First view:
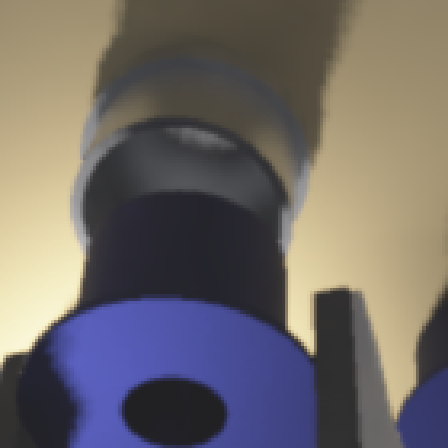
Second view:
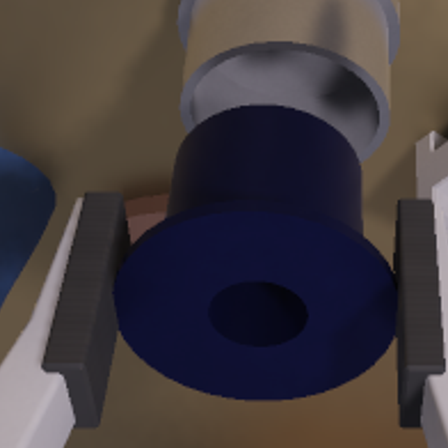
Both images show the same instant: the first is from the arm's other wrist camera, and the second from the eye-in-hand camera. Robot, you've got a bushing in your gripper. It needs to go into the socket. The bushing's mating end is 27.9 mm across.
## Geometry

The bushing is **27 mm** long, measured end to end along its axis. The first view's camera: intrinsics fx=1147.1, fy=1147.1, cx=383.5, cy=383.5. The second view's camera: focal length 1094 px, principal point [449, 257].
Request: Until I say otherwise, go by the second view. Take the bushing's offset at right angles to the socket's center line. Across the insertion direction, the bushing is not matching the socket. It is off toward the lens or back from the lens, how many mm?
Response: Toward the lens, 1.2 mm.

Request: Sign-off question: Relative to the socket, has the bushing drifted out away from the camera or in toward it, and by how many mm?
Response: In toward the camera, 1.2 mm
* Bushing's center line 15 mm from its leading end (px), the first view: [180, 345]
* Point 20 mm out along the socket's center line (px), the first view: [164, 290]
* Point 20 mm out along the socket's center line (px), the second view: [280, 219]
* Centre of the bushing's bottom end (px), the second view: [269, 178]
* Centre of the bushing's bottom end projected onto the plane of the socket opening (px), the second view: [273, 110]
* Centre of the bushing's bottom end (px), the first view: [187, 271]
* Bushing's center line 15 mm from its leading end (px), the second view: [263, 250]
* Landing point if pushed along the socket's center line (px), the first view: [197, 225]

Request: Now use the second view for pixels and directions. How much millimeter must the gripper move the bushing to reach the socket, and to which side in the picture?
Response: 2.0 mm to the right

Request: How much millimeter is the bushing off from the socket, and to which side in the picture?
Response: 2.0 mm to the left

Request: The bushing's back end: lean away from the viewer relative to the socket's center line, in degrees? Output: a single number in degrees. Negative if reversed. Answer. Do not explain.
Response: -10

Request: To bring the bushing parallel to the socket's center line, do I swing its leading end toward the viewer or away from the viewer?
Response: Toward

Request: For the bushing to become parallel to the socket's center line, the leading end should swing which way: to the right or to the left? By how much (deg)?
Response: 1 degree left
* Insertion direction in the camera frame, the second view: [-0.05, -0.83, 0.56]
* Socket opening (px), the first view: [182, 220]
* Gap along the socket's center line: 1.34 cm
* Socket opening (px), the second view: [286, 116]

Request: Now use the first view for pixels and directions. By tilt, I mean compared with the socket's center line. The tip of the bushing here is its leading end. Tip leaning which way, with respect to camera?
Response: Toward the camera.

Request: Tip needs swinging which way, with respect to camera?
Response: Away from the camera.
